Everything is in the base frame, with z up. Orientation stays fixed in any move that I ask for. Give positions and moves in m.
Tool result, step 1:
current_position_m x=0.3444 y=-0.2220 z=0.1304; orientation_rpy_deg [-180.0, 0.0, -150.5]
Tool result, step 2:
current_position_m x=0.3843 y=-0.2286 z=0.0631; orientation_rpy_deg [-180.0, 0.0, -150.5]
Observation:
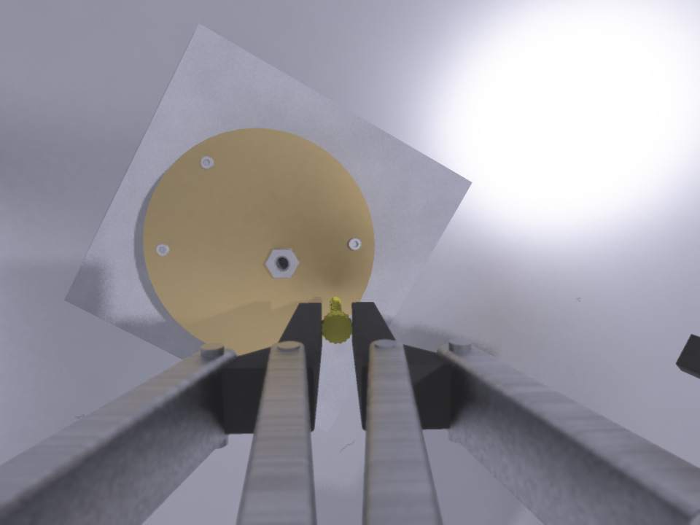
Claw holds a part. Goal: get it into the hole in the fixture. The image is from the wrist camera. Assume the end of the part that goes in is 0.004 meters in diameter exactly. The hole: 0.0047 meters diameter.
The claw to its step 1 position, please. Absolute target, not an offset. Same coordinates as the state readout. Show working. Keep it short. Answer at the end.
Now at x=0.3843 y=-0.2286 z=0.0631
Move by x=-0.0399 y=0.0066 z=0.0673
x: 0.3843 - 0.0399 = 0.3444
y: -0.2286 + 0.0066 = -0.2220
z: 0.0631 + 0.0673 = 0.1304
Answer: x=0.3444 y=-0.2220 z=0.1304
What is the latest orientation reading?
[-180.0, 0.0, -150.5]
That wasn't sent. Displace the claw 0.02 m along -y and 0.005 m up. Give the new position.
x=0.3843 y=-0.2486 z=0.0681
